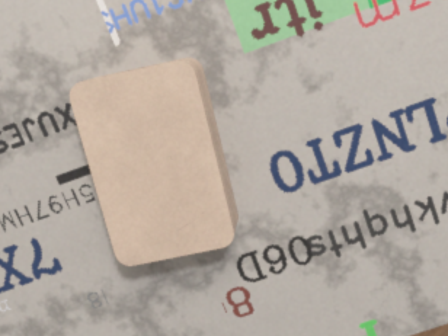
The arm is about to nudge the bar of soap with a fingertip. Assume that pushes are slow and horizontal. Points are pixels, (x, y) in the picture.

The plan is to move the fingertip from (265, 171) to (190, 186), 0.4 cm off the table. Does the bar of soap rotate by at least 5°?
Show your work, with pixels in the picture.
In the picture, it goes mostly left.
The center of mass is at (159, 161). Projected to the push's height, it's at (163, 157).
The push's line passes below the center of mass.
Pushing left, below the center of mass, turns it clockwise.
Answer: Yes
